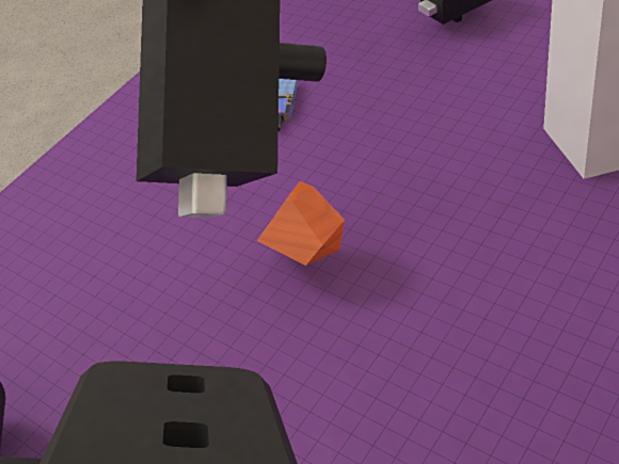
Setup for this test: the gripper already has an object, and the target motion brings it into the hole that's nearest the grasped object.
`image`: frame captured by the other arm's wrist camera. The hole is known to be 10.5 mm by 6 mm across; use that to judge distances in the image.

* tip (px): (201, 215)
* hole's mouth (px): (185, 434)
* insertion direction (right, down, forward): [-0.05, 1.00, 0.01]
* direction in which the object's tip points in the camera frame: [-0.03, 0.99, -0.13]
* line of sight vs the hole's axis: 72°
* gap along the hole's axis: 29.0 mm
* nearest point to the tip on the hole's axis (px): (196, 216)
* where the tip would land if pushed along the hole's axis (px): (190, 429)
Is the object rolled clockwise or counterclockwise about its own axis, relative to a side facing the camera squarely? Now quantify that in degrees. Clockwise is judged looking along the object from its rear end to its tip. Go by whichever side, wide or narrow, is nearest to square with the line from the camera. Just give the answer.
counterclockwise, 14°
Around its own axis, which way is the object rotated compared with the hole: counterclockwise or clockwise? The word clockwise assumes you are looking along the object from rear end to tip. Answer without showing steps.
counterclockwise
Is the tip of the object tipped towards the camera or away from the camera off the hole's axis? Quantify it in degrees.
towards, 8°
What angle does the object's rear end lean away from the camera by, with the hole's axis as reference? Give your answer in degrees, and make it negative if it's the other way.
8
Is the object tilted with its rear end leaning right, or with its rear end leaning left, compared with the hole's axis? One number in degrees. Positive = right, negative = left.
-1
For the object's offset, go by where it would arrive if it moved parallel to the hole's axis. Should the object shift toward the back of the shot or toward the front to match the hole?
Toward the front
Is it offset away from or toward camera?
Away
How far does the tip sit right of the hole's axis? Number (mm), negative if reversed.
0.6
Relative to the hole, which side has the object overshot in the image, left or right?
Right
